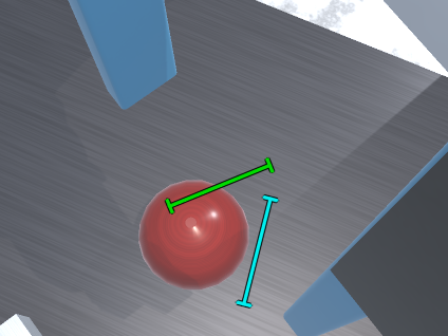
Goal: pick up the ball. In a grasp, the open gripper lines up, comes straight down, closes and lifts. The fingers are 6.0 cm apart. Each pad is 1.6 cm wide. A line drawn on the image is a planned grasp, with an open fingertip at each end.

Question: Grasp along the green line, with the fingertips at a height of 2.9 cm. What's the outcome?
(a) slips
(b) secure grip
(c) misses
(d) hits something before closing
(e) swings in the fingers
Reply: d
